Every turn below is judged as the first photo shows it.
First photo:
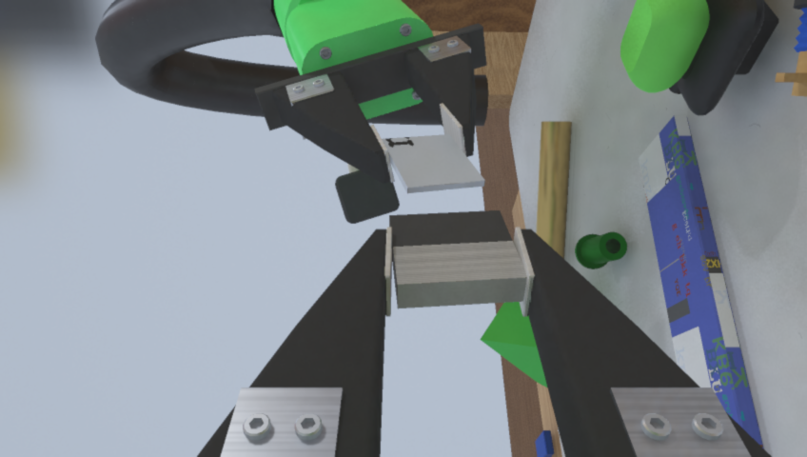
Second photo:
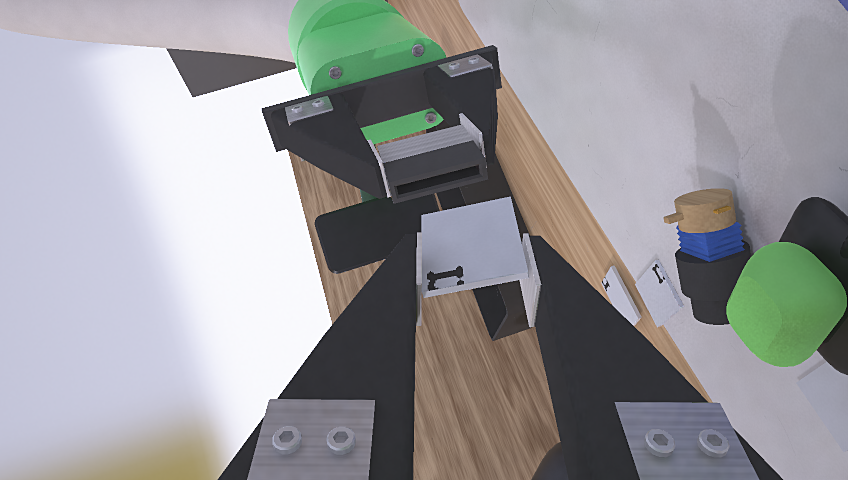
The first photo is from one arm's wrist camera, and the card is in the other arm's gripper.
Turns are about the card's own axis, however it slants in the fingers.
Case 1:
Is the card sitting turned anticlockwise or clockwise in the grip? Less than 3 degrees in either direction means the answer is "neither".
clockwise
